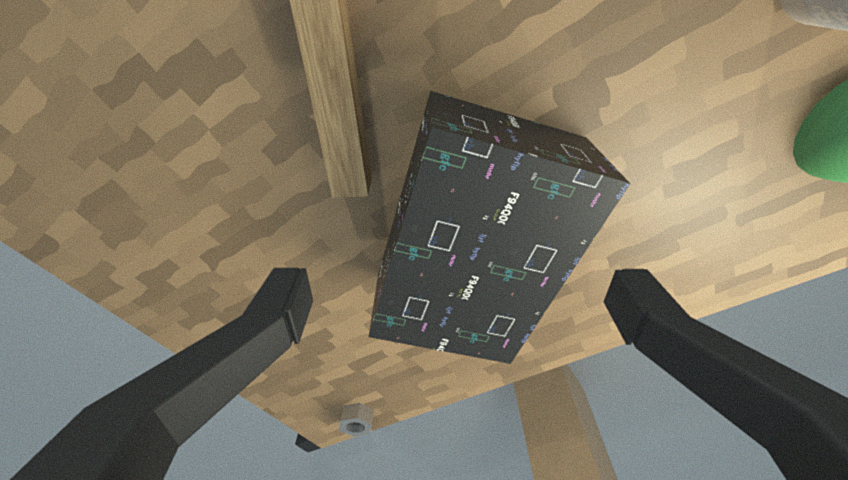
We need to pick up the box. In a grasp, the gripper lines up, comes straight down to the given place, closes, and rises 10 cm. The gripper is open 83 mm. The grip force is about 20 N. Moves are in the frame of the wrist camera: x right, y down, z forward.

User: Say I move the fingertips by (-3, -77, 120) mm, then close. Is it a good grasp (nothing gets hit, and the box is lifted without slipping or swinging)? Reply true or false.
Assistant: false
